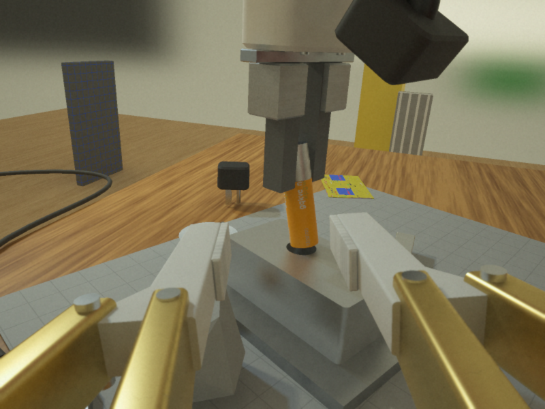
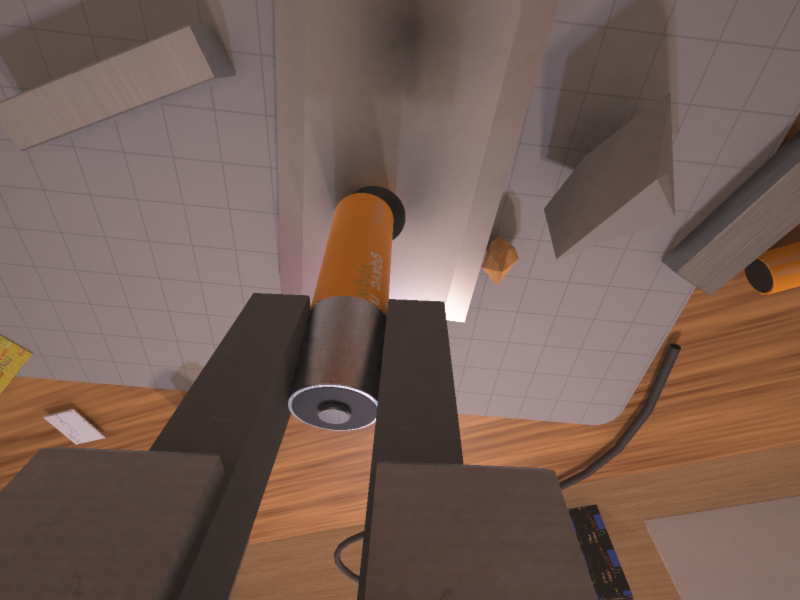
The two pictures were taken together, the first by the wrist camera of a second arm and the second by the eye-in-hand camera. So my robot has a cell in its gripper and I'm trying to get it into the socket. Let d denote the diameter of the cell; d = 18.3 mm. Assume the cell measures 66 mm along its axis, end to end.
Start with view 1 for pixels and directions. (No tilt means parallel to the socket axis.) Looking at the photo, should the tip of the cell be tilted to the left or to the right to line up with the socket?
To the left.

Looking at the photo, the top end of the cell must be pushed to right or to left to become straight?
right

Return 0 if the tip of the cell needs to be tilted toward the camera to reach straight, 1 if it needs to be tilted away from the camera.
1

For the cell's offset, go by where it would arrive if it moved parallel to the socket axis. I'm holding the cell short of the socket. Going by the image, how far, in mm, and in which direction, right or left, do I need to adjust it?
1.8 mm, left

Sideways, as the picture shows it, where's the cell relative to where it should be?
Too far right

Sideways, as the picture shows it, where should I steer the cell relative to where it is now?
Further left

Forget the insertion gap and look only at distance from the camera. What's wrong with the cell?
Too far from the camera.

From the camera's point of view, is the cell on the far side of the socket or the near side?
The far side

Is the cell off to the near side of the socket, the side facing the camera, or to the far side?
far
